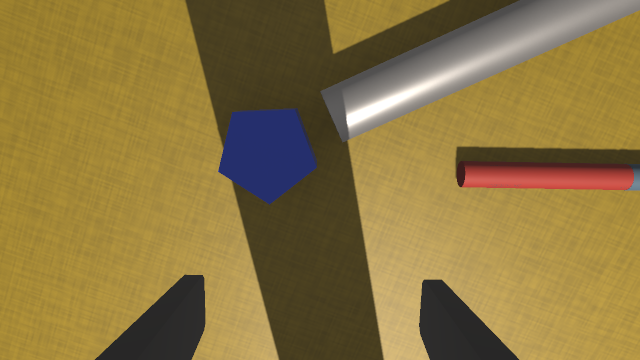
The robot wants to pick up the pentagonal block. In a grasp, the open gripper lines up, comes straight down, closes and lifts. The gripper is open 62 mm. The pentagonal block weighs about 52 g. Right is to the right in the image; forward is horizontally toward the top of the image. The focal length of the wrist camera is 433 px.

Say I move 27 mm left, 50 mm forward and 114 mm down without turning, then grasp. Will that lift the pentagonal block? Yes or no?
No
